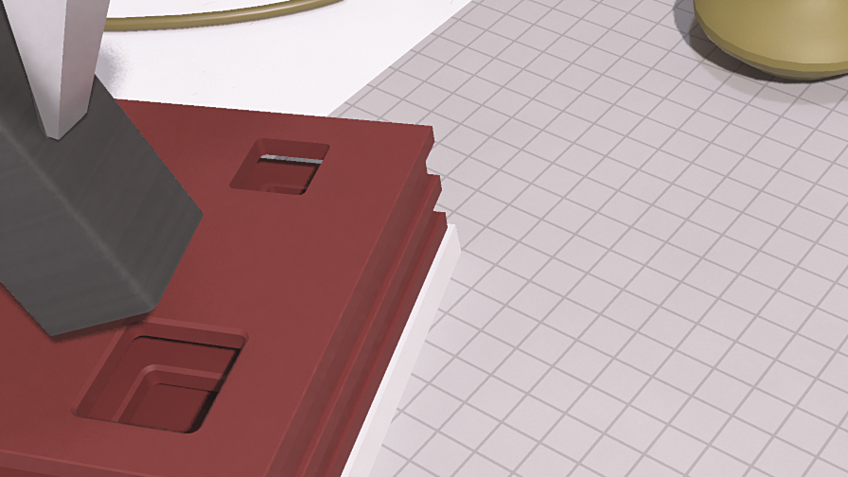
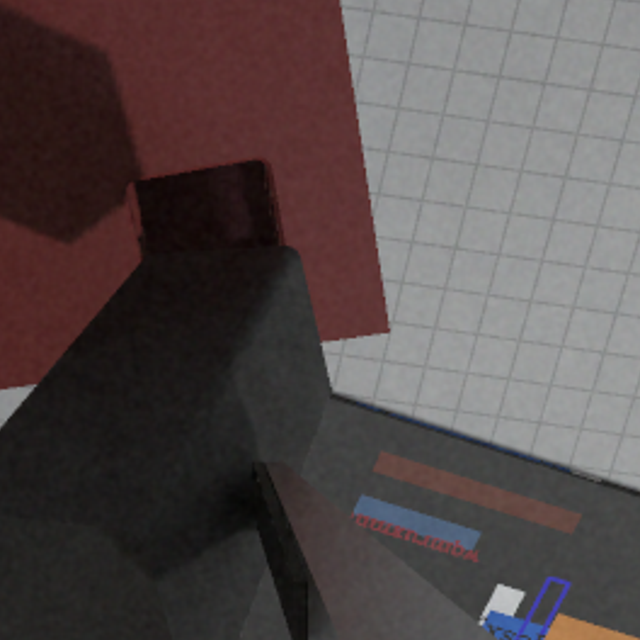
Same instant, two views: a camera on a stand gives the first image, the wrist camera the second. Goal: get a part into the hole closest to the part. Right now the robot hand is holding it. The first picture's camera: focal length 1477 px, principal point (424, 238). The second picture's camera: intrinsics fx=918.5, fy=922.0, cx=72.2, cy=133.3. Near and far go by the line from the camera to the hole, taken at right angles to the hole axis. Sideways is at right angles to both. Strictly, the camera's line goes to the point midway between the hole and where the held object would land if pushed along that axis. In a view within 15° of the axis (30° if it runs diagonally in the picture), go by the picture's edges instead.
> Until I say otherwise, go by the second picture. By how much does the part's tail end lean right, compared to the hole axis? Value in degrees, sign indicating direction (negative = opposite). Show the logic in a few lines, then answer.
Leading end at (235, 324)
50 mm back along its center line: (122, 516)
If it were straight, that would be at (261, 504)
The difference has a component of 141.6 px left
At about 7.71 px/mm, that's 141.6 / 7.71 = 18.4 mm
Its tail end leans asin(18.4 / 50) = 22° that way, so its leading end points right
=> -22

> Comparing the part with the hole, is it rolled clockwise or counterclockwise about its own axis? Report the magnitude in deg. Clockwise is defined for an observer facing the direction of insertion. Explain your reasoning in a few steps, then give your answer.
Across its leading end, its midline runs from (160, 326) to (316, 323)
Matched to the hole, that would run from (159, 322) to (317, 327)
So it's rolled about 3° counterclockwise
=> 3° counterclockwise

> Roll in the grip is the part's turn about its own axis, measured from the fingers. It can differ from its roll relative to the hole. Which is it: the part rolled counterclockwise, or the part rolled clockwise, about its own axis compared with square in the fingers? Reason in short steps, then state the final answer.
Across its leading end, its midline runs from (160, 326) to (316, 323)
Square in the fingers, that would run from (158, 309) to (318, 341)
So it's rolled about 13° counterclockwise
=> counterclockwise

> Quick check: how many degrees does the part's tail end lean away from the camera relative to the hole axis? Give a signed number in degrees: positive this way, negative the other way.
4

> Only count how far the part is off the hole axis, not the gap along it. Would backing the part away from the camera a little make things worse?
Yes

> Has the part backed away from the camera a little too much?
Yes
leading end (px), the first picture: (126, 273)
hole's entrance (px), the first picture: (161, 371)
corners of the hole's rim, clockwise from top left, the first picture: (130, 317), (247, 333), (194, 432), (71, 412)
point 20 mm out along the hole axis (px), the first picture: (138, 307)
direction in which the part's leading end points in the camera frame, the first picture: [0.48, 0.71, 0.52]
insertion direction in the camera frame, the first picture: [0.12, 0.75, 0.65]
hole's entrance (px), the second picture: (206, 238)
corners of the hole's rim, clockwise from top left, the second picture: (123, 184), (265, 159), (289, 291), (151, 313)
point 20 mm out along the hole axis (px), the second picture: (210, 275)
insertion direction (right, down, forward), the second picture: [0.10, -0.25, 0.96]
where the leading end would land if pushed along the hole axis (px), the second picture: (224, 252)
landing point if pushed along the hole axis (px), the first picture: (166, 386)
